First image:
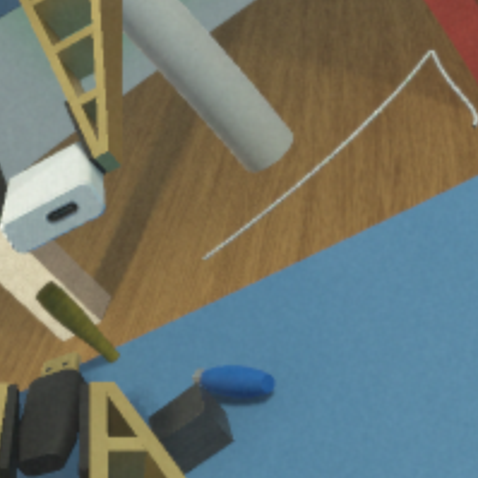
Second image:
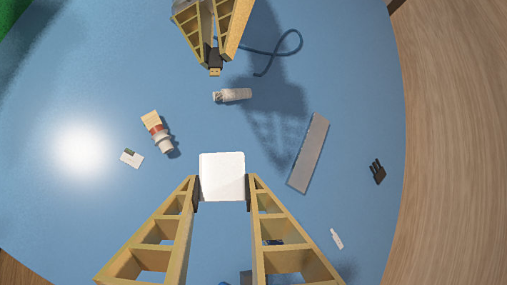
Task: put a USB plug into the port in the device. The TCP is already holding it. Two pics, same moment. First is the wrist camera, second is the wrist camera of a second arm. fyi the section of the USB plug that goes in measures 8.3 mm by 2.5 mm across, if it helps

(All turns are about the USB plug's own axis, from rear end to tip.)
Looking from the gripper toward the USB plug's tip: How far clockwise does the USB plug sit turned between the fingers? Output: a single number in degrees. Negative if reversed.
-27
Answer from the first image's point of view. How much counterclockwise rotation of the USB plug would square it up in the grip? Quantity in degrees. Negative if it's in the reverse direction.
-27
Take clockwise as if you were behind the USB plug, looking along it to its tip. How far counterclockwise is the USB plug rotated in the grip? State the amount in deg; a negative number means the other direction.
27
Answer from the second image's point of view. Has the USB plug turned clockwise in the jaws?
Yes
